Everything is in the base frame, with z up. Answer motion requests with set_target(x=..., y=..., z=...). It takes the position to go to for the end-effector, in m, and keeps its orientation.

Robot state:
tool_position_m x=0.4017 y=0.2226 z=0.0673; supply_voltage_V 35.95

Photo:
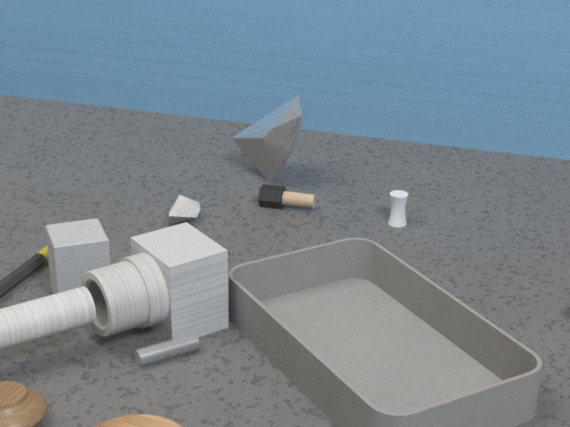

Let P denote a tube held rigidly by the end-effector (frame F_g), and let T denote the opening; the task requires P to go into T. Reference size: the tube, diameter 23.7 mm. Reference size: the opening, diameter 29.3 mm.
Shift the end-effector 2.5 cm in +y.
set_target(x=0.4017, y=0.2476, z=0.0673)

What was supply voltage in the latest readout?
35.95 V
